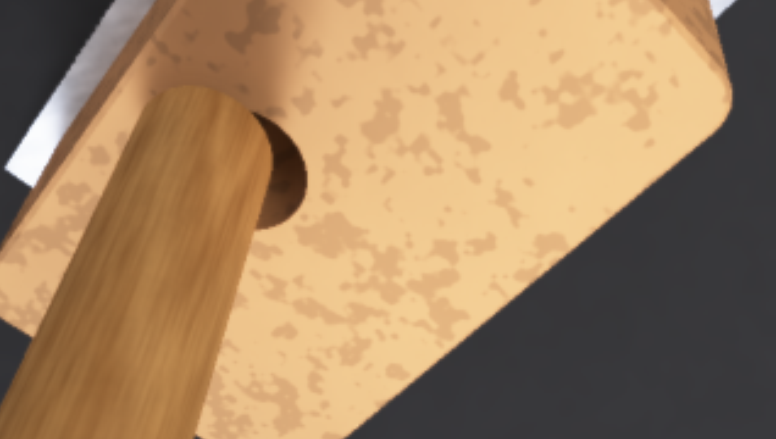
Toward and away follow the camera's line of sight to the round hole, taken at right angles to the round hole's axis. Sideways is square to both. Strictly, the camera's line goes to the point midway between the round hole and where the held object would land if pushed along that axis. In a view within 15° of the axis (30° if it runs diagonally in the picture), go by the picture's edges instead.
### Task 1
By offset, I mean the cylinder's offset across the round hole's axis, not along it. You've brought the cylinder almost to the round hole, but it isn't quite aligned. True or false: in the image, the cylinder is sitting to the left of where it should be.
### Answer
True
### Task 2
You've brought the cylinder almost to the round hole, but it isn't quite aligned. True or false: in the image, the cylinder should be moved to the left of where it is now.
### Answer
False
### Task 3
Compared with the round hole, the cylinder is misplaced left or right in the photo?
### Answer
Left
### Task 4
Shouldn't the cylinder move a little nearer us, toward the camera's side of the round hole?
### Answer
No
